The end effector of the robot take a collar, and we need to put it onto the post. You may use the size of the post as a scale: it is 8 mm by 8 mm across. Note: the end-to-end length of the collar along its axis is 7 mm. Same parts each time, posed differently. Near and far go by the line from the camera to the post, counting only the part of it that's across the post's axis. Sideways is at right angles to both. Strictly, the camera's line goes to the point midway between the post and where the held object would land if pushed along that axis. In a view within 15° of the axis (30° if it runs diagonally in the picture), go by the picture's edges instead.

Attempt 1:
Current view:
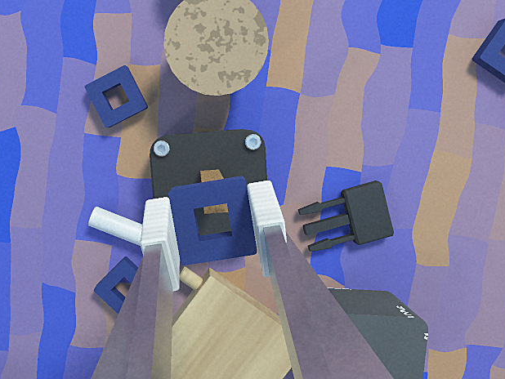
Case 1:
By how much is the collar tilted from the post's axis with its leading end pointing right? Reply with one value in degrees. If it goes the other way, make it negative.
3

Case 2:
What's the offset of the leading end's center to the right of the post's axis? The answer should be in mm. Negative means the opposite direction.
-1.4

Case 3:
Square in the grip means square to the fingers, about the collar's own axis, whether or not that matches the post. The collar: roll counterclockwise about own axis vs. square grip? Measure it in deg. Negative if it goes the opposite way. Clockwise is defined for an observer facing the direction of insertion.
0

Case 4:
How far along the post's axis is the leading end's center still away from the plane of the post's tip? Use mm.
Unclear from nearly end-on: probably 7 to 23 mm. A look from the side would settle it.

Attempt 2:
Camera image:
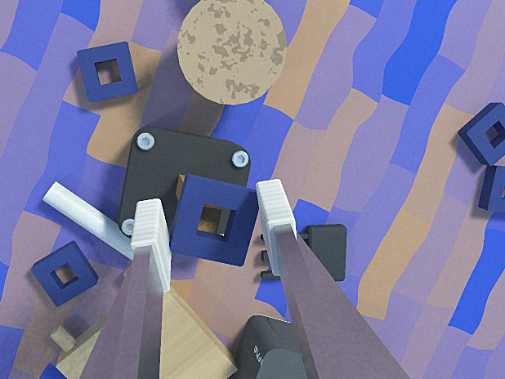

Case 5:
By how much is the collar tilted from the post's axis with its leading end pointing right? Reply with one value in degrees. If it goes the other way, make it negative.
0

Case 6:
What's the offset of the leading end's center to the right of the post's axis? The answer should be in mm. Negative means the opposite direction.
2.2

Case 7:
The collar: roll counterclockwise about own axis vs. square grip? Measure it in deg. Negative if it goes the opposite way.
-24
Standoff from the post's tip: 1.1 mm

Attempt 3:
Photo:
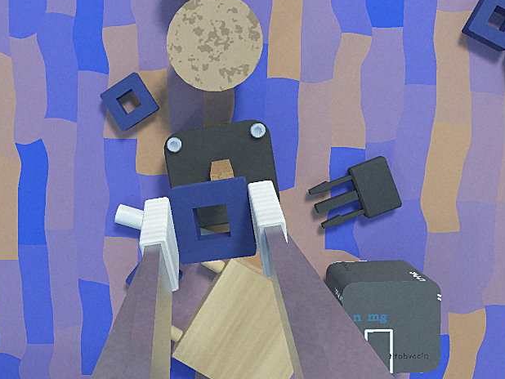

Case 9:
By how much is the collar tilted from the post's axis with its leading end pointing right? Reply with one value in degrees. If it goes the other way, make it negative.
6

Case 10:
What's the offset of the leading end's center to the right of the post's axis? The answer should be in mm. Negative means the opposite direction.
-2.9

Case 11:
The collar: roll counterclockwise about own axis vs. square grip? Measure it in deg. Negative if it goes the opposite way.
0

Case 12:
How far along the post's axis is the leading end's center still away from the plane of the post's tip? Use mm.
Unclear from nearly end-on: probably 24 to 41 mm. A look from the side would settle it.
